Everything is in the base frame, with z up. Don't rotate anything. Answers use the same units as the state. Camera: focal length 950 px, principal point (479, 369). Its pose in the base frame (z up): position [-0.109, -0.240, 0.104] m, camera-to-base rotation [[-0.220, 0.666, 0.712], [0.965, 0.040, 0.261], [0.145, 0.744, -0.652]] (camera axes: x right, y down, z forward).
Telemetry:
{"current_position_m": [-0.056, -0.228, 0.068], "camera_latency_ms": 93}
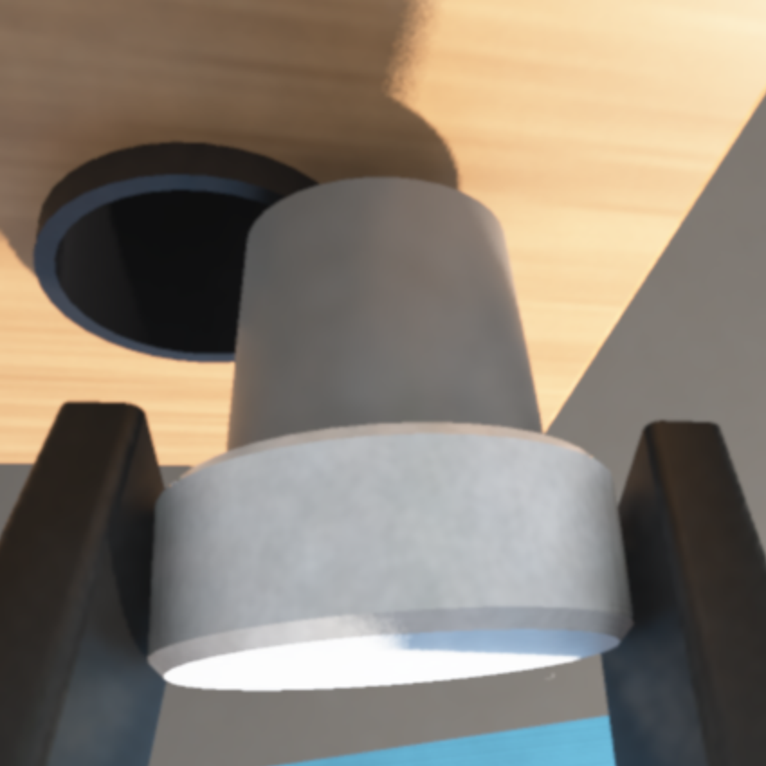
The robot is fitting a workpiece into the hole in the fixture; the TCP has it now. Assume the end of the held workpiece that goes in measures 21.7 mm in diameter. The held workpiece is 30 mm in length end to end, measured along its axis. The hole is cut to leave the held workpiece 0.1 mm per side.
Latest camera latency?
93 ms

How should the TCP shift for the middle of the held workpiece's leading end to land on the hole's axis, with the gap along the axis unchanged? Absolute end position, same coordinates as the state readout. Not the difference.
[-0.049, -0.241, 0.067]
